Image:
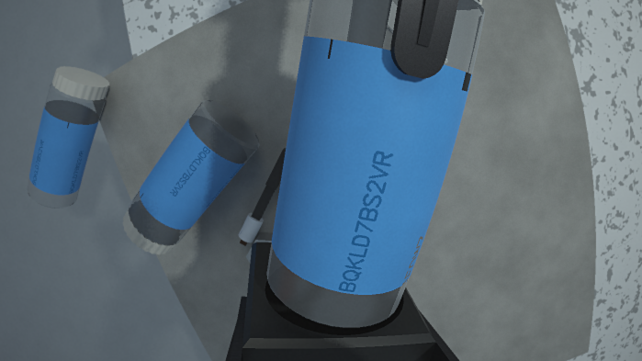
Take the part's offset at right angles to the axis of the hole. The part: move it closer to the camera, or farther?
Farther
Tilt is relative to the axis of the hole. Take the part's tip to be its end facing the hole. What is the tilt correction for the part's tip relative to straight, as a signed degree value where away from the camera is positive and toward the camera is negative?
-3.2°
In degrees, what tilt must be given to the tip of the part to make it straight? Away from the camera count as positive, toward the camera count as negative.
-3.2°
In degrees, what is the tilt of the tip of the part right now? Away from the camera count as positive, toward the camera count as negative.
+3.2°
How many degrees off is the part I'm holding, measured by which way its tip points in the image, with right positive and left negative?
-7.0°
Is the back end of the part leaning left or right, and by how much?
Right, 7.0°
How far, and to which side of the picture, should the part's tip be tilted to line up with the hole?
7.0° to the right
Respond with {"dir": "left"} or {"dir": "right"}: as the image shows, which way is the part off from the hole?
{"dir": "left"}
